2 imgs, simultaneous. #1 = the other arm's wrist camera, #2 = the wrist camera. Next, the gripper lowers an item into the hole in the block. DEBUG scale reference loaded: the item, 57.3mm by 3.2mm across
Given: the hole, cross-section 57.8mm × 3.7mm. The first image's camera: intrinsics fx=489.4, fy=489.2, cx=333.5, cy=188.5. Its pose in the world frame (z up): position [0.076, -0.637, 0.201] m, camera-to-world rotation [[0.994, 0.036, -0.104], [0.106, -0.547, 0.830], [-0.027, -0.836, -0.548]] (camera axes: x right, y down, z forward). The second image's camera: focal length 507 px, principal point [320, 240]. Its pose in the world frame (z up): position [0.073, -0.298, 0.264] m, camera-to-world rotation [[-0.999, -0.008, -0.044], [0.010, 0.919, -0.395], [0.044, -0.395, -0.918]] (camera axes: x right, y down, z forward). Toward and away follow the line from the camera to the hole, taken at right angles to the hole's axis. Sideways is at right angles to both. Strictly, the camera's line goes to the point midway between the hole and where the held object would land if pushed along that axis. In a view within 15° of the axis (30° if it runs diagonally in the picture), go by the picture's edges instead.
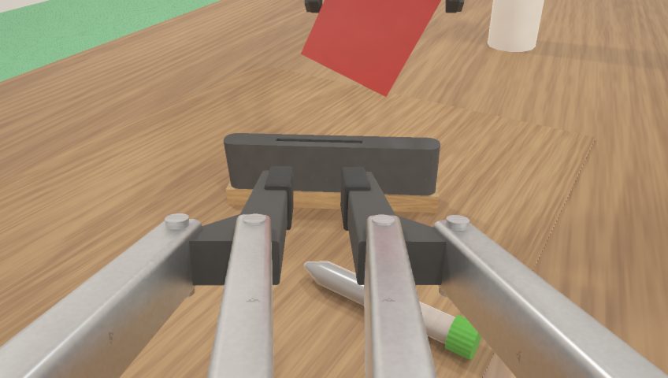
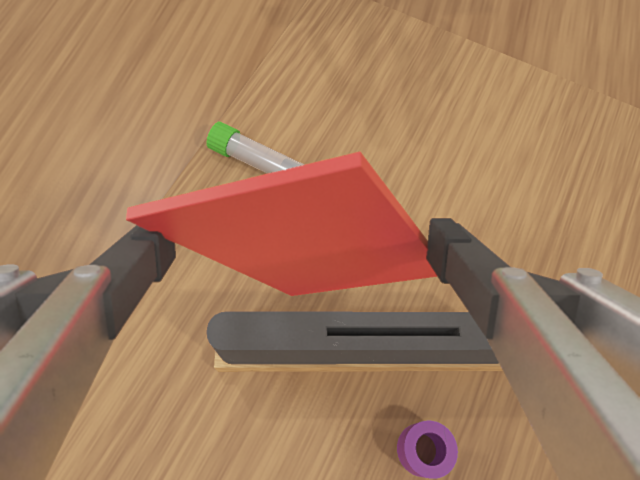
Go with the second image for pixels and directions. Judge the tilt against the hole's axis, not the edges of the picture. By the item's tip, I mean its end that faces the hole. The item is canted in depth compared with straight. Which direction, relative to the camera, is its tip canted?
Away from the camera

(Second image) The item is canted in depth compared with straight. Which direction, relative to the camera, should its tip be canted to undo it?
Toward the camera

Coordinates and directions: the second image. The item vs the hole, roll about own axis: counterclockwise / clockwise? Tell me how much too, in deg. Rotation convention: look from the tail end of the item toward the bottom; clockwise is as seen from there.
0.0°

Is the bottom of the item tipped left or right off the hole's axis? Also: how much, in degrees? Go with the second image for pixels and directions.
Right, 21.0°

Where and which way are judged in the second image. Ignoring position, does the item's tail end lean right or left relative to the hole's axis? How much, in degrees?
Left, 21.0°

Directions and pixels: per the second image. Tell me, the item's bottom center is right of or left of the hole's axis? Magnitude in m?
Left, 0.0189 m

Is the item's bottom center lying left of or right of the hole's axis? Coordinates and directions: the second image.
Left

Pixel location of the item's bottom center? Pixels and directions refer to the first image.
[344, 75]

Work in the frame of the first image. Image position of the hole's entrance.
[318, 140]

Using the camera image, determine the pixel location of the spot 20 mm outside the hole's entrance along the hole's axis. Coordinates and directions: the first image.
[317, 112]

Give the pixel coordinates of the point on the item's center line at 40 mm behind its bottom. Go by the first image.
[375, 13]

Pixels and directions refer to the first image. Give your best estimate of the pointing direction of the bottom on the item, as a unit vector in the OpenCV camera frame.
[-0.43, 0.76, 0.49]

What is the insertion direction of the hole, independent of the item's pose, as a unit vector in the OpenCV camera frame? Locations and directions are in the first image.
[0.03, 0.84, 0.55]

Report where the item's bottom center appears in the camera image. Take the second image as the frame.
[364, 282]

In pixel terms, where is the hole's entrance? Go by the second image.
[393, 331]

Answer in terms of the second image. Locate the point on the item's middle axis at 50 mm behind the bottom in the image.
[300, 237]

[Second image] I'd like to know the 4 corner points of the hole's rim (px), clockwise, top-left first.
[326, 327], [459, 327], [460, 335], [326, 335]

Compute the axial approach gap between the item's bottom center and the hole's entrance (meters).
0.0479 m

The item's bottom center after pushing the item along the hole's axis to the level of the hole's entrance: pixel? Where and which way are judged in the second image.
[351, 317]

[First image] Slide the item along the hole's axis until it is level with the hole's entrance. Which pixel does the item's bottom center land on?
[345, 145]
